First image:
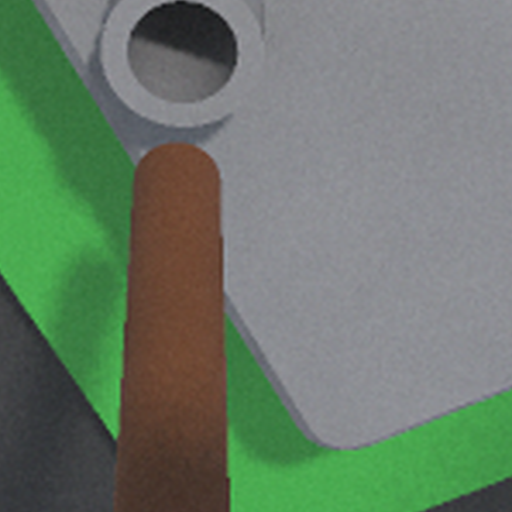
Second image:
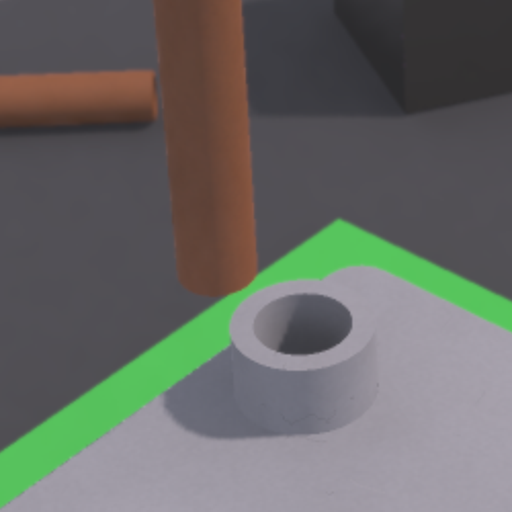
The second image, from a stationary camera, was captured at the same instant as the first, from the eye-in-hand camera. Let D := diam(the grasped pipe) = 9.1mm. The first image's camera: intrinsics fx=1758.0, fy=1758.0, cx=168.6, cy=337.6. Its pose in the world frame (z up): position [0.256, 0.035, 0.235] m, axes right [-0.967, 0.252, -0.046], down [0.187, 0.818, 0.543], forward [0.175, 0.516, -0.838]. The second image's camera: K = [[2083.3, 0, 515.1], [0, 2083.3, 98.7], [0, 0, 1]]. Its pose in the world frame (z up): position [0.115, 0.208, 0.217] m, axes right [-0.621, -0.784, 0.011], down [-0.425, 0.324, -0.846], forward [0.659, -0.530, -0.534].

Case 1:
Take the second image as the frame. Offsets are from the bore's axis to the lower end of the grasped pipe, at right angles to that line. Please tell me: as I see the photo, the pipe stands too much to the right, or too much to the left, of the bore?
Too much to the left
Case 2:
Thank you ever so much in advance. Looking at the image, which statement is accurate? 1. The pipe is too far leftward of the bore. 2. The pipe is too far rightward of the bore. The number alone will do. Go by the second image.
1
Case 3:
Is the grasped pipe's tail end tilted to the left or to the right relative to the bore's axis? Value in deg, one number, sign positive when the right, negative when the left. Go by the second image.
0
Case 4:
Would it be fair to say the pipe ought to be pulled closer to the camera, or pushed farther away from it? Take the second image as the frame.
pushed
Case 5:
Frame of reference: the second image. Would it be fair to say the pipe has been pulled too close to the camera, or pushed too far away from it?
pulled
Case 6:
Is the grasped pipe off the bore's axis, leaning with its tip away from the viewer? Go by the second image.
yes
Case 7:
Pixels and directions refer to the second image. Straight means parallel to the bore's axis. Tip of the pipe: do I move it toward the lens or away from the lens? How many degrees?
Toward the lens, 2°
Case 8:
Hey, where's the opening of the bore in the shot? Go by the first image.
(182, 52)
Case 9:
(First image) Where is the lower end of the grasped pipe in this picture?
(177, 181)
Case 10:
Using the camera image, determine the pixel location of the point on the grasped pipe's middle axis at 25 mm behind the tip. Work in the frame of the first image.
(174, 311)
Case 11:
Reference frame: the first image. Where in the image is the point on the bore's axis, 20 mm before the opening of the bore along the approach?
(174, 138)
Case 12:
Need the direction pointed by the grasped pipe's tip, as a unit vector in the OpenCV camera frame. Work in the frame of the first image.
[0.01, -0.55, 0.84]
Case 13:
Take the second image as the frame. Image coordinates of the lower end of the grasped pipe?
(217, 271)
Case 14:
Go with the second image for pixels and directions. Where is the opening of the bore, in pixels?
(302, 323)
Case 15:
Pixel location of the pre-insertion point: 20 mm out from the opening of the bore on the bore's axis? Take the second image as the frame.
(295, 183)
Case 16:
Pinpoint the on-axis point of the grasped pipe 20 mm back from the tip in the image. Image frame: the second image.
(206, 126)
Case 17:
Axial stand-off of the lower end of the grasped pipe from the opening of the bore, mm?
10 mm
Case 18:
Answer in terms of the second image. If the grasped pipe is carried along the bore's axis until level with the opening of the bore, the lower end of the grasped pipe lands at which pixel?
(223, 343)
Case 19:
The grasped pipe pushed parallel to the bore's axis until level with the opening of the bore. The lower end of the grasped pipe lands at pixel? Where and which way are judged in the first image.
(181, 136)
